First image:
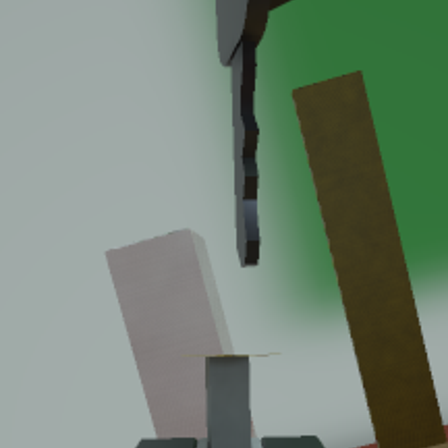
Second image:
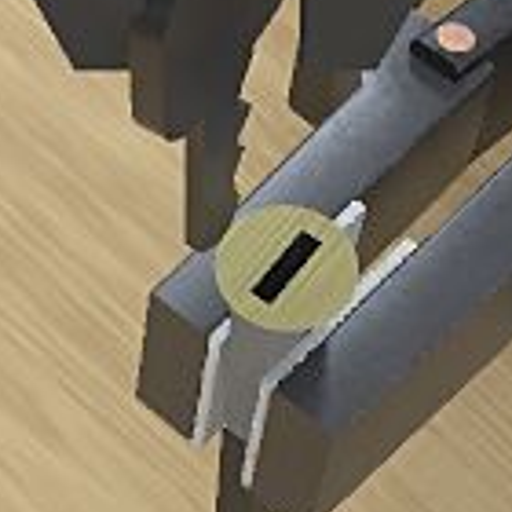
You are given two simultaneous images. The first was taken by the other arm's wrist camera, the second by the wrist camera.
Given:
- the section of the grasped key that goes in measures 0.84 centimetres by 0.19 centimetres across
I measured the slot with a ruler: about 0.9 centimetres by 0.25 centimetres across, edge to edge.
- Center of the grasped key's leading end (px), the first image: (249, 265)
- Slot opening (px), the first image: (226, 355)
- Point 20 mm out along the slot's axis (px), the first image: (222, 199)
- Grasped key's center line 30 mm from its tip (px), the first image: (243, 39)
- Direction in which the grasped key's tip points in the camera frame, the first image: [0.03, 1.00, 0.08]
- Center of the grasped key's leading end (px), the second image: (215, 230)
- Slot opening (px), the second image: (286, 267)
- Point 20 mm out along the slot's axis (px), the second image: (299, 158)
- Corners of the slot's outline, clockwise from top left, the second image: (302, 229), (322, 243), (270, 305), (249, 291)
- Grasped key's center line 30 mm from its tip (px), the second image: (222, 50)
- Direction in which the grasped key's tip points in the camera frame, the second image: [-0.02, 0.59, 0.81]
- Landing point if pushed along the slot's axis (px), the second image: (212, 294)
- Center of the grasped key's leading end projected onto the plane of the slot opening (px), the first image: (251, 354)
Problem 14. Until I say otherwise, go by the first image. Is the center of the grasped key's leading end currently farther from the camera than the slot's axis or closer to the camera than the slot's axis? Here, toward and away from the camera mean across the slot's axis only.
Farther
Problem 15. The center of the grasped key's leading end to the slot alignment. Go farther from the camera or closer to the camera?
Closer
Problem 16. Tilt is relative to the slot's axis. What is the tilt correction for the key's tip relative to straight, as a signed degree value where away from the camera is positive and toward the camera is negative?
+2°
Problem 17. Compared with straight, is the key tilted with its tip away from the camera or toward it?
It's tilted with its tip toward the camera.
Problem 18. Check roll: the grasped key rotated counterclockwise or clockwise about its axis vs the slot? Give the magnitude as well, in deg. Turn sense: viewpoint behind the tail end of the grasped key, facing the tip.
Counterclockwise, 6°
